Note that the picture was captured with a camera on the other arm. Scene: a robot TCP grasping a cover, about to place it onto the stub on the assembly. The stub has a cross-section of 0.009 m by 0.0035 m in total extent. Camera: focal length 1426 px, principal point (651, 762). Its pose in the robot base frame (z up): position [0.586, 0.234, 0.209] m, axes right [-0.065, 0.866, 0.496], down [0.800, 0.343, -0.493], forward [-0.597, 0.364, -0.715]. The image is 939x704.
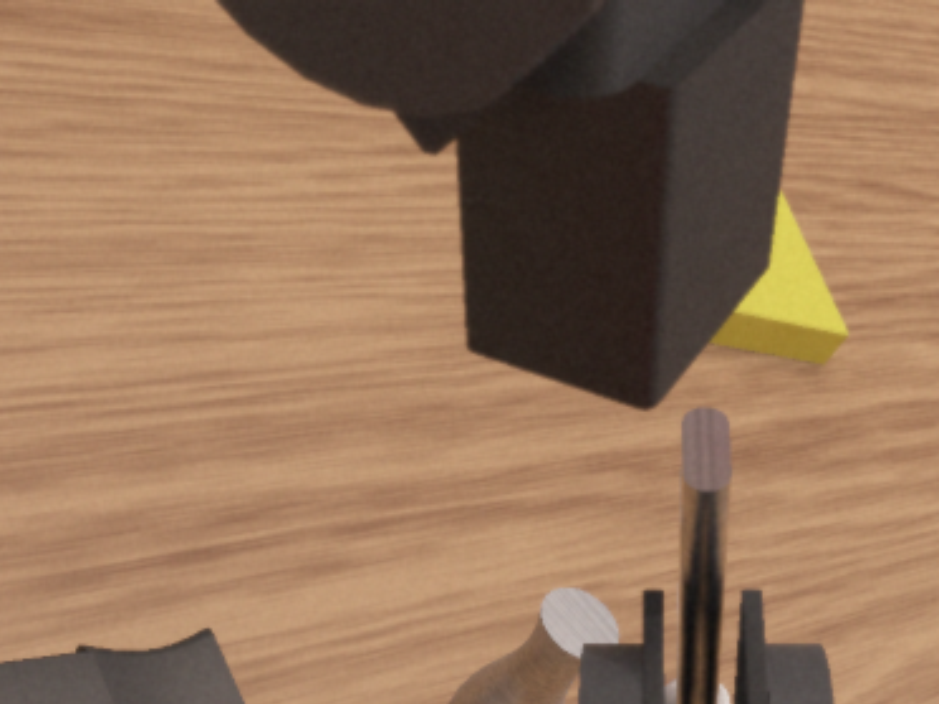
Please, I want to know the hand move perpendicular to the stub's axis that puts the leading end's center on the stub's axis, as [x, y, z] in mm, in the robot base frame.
[-8.4, 4.4, 2.5]

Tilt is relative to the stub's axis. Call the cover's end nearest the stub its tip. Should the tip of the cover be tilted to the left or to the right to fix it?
The tip should be tilted to the right.

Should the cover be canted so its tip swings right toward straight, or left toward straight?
Right

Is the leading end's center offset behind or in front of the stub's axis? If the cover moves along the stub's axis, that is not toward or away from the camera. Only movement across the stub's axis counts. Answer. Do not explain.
in front

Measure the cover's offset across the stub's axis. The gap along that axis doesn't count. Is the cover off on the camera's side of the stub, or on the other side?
the camera's side

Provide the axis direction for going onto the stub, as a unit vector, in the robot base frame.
[0.00, 0.50, -0.87]

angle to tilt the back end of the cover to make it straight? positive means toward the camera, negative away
+3°

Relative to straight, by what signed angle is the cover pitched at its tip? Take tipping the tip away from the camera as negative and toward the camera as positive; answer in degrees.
+3°

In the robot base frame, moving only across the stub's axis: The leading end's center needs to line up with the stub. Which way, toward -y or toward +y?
+y

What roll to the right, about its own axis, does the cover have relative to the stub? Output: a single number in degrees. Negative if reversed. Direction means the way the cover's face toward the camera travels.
-26
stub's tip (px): (706, 448)
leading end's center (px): (624, 307)
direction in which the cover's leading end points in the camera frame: [-0.06, 0.64, 0.77]
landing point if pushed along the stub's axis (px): (628, 526)
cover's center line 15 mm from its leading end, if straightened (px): (619, 54)
